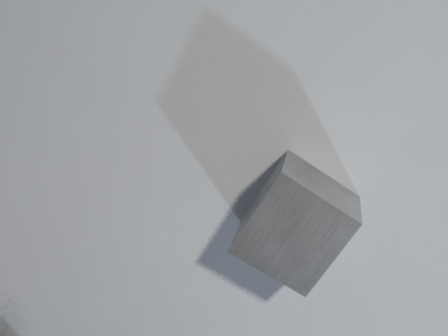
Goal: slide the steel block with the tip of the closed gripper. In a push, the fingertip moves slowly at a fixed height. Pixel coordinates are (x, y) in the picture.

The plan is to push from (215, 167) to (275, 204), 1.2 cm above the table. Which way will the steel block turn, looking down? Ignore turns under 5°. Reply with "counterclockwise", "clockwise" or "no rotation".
no rotation
